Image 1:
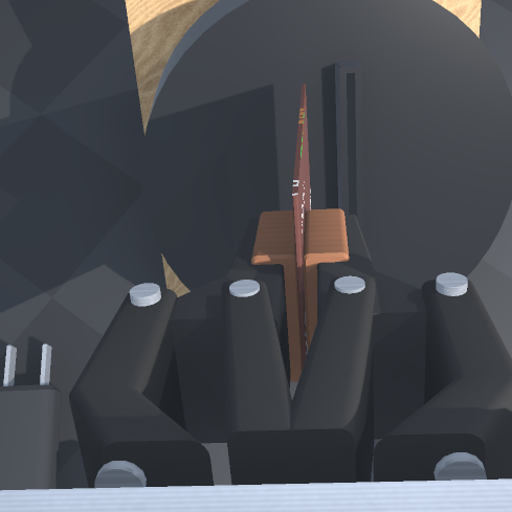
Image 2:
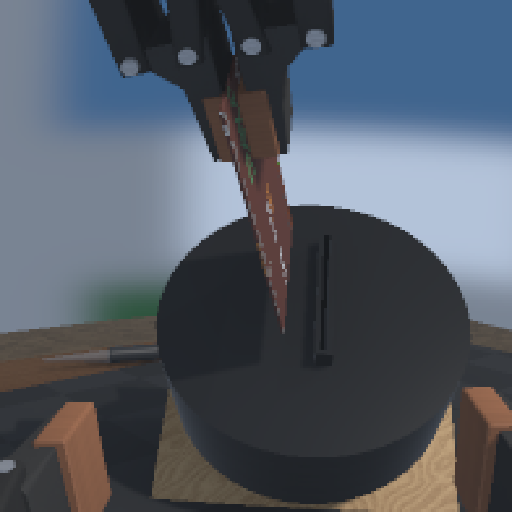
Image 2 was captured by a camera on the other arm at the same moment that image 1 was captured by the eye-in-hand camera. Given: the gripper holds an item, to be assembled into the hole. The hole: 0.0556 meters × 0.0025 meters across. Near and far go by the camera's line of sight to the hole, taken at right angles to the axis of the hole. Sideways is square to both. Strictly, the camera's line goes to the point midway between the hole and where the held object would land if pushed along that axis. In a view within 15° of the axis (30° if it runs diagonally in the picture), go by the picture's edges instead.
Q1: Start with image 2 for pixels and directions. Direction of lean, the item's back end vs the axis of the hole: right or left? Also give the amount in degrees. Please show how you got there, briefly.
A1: Tip at (287, 274)
50 mm back along its center line: (260, 163)
If it were straight, that would be at (286, 164)
The difference has a component of 25.7 px left
At about 3.37 px/mm, that's 25.7 / 3.37 = 7.6 mm
Its back end leans asin(7.6 / 50) = 9° that way, so its tip points right
Answer: Left, 9 degrees
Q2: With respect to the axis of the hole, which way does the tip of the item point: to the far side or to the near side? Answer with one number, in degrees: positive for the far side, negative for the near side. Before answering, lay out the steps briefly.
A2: If it were straight, the item would be seen about 42° from end-on
It's seen about 44° from end-on
Its back end leans 44 - 42 = 2° to the far side, so its tip points to the near side
Answer: -2
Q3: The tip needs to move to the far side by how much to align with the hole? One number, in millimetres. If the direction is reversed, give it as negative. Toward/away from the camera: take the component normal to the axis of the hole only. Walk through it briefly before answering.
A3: Image 2: tip at (287, 274), hole at (325, 287)
Image 1: tip at (308, 177), hole at (352, 167)
Let g be the gap along the axis, d the offset away from image 2's camera, and s the offset to the right in image 2
s ≈ -14.0 mm
In image 2 it looks 3.6 mm out along the axis: 0.65 g + 0.76 d + 0.04 s = 3.6
In image 1 it looks -4.2 mm out along the axis: 0.38 g - 0.81 d + 0.44 s = -4.2
Solving: g = 6.0 mm, d = 0.4 mm
Answer: -0.4
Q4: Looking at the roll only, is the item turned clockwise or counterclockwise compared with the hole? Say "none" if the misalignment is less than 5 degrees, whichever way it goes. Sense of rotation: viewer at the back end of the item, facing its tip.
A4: none
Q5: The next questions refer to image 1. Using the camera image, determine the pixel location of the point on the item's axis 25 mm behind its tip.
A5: (307, 210)
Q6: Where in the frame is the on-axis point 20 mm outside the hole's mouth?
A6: (367, 191)
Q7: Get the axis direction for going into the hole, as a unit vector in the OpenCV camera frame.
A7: [-0.13, -0.40, 0.91]
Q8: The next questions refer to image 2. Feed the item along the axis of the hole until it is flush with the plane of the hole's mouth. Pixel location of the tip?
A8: (287, 285)
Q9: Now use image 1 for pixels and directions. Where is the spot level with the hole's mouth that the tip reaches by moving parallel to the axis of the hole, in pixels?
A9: (305, 171)
